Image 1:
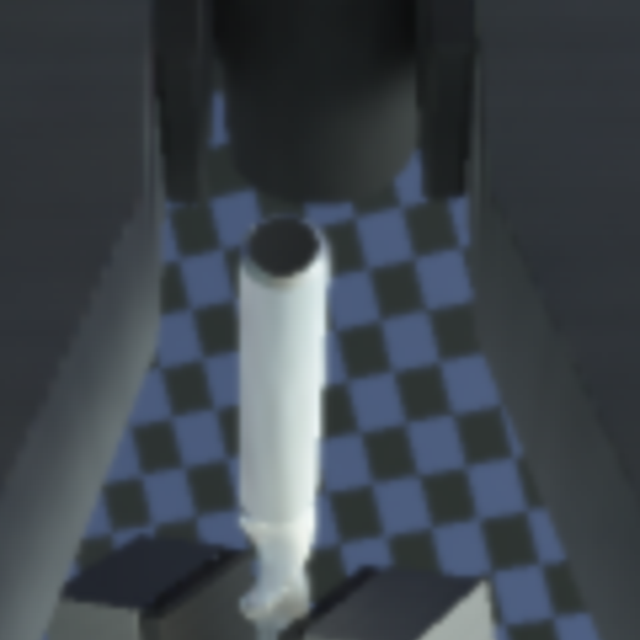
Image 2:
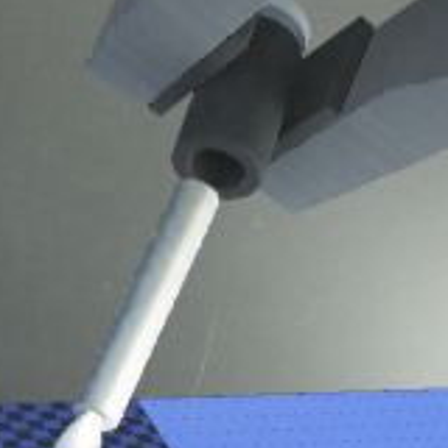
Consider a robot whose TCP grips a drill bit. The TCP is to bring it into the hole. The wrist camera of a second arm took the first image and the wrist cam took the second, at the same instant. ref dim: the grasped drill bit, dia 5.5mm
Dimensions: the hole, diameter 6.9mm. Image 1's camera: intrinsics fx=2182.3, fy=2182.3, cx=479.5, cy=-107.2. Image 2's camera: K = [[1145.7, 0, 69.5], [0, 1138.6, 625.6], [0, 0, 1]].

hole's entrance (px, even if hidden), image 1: (322, 138)

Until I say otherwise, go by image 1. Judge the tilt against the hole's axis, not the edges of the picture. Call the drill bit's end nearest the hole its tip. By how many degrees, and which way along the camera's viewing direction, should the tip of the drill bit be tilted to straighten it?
6.8° away from the camera

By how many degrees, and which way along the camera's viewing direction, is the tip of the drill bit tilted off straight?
6.8° toward the camera
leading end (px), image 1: (283, 247)
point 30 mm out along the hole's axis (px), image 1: (336, 436)
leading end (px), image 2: (198, 190)
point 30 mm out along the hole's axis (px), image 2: (145, 382)
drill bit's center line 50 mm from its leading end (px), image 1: (274, 610)

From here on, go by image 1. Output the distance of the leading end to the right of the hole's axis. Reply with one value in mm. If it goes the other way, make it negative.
-2.7

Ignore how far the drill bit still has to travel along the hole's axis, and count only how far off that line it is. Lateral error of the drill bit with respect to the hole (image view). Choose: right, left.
Left
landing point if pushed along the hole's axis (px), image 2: (213, 147)
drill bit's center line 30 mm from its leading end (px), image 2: (96, 411)

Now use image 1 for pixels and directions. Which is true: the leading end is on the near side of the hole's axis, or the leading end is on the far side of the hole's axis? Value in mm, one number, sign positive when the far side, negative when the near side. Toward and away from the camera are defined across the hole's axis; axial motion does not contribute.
-3.0

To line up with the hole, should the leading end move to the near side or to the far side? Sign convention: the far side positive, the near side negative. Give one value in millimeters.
3.0
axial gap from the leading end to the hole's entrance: 6.2 mm

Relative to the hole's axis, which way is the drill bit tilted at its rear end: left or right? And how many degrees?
left, 3.1°

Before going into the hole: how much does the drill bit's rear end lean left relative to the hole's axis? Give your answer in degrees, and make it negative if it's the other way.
3.1
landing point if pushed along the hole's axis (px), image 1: (279, 178)
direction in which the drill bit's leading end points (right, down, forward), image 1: [0.08, -0.68, -0.72]
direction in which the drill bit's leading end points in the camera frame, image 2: [0.40, -0.90, 0.16]
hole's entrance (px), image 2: (216, 170)

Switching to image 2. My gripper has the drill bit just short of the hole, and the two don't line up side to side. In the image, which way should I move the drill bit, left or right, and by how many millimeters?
Right, 1.2 mm

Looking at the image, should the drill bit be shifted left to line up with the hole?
No
